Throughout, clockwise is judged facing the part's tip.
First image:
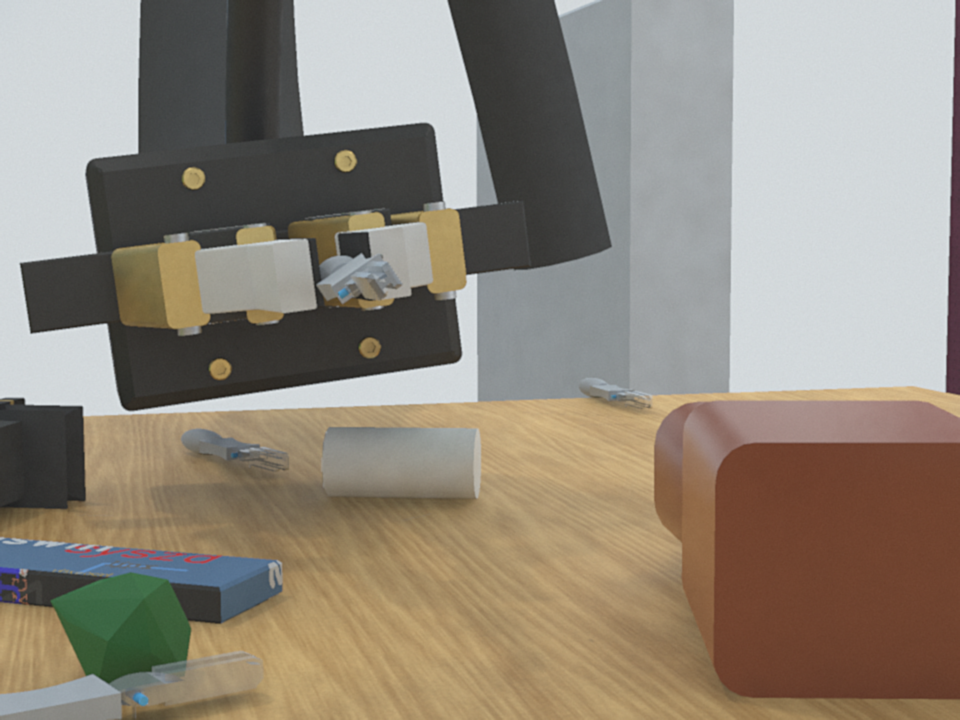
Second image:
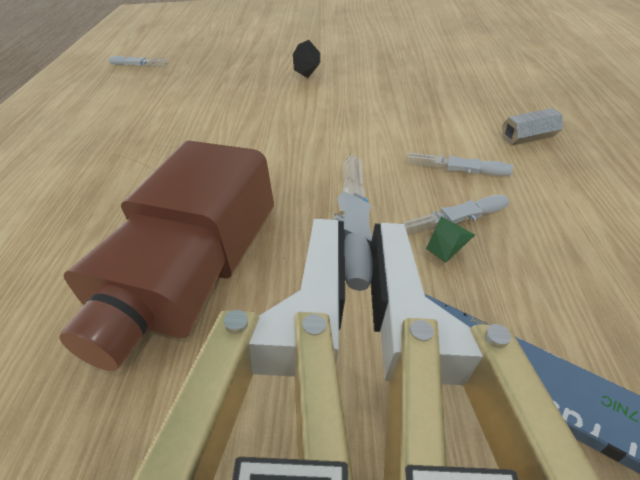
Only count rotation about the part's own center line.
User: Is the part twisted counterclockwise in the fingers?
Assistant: yes

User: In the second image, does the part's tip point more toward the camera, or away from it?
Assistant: away
